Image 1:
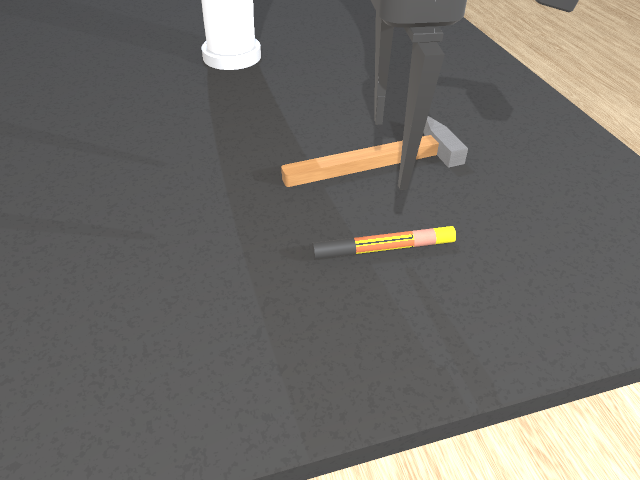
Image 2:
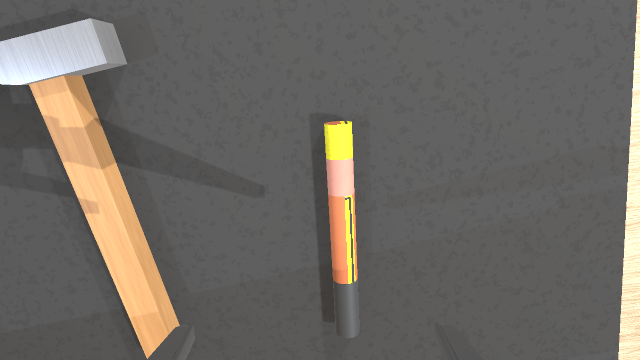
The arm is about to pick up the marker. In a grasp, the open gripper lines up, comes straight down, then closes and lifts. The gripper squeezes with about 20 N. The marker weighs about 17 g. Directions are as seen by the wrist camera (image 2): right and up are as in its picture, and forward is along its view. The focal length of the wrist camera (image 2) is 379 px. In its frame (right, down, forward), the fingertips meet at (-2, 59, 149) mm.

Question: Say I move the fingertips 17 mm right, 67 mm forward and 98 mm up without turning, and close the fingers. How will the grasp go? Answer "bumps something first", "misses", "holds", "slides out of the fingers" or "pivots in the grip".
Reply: misses

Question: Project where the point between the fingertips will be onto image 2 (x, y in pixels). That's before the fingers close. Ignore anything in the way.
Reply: (345, 112)

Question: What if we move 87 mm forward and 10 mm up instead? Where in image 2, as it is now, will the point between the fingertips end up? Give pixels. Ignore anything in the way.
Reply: (316, 258)
